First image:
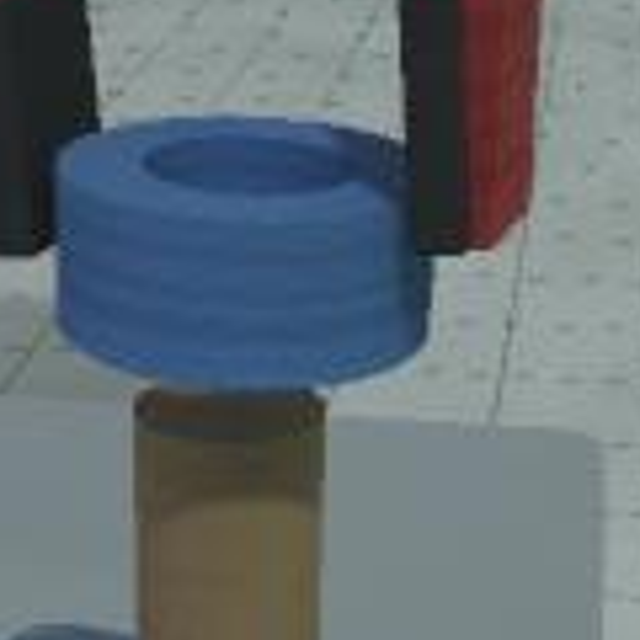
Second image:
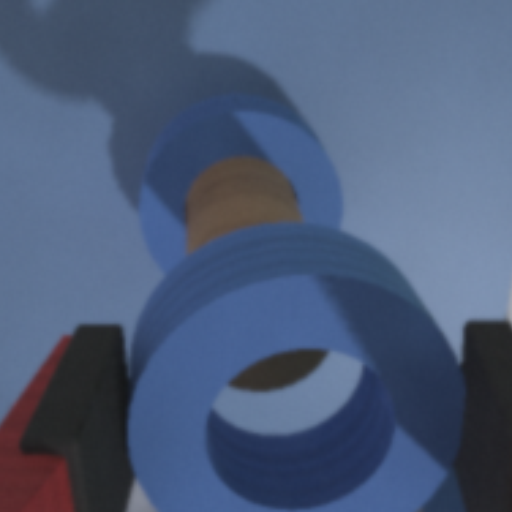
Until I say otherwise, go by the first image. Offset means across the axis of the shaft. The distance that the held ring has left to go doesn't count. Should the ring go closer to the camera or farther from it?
Farther
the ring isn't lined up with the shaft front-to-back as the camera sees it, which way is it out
forward, toward the camera
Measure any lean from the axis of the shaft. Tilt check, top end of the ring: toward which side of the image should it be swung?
Left
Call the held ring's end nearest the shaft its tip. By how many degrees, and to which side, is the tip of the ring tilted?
2° to the left
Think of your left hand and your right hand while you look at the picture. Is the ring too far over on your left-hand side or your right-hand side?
It's too far over on the right-hand side.
